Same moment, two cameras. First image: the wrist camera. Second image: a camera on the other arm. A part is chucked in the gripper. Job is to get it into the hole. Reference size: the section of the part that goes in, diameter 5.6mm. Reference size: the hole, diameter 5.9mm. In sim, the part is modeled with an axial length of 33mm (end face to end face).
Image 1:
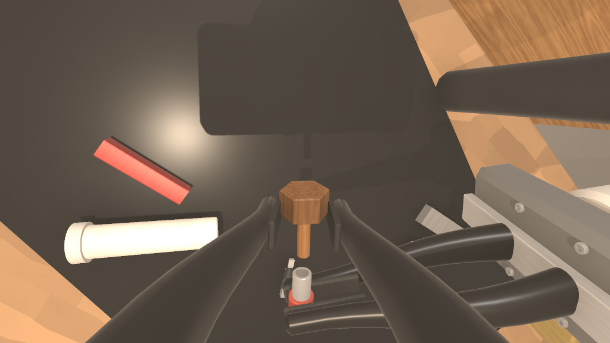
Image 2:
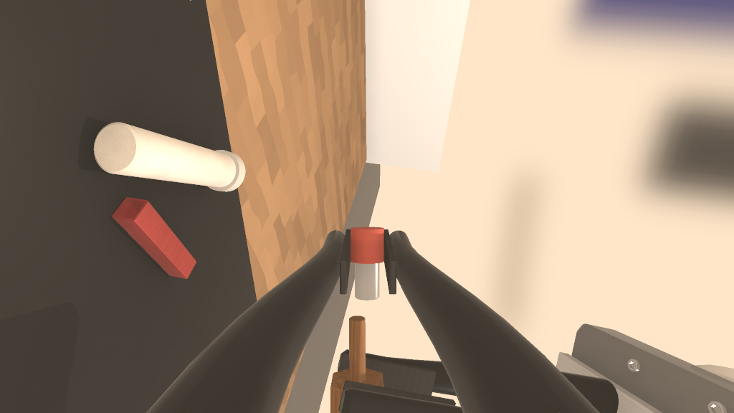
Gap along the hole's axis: 7 mm
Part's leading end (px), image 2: (357, 318)
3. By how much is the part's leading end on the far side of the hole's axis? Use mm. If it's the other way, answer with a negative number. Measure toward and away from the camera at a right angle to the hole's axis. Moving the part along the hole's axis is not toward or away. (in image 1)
+3
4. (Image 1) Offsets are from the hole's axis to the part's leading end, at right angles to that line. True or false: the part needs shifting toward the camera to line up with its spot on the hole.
True
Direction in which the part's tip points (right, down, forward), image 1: [-0.02, 0.93, 0.38]
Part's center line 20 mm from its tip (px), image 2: (357, 375)
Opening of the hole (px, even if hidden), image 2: (367, 297)
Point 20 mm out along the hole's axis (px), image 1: (303, 234)
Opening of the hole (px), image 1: (302, 272)
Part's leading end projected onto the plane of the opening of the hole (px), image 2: (357, 297)
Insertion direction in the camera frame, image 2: [0.00, -1.00, -0.01]
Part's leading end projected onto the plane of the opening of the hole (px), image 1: (302, 267)
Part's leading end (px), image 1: (303, 254)
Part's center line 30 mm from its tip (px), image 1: (304, 194)
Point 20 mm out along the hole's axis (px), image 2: (366, 355)
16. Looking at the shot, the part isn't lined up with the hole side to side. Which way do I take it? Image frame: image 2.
Right
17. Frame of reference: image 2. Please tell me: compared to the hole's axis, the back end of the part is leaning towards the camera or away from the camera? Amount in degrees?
Away, 1 deg
